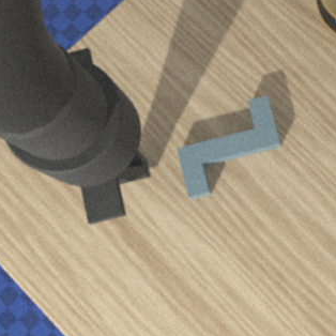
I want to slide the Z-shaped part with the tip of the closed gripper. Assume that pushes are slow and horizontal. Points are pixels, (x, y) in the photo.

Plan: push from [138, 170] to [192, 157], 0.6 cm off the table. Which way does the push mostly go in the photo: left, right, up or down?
right

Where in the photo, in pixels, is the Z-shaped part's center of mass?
[229, 147]

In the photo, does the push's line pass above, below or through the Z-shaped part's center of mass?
Through it

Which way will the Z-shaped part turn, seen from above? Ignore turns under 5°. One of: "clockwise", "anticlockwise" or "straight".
straight
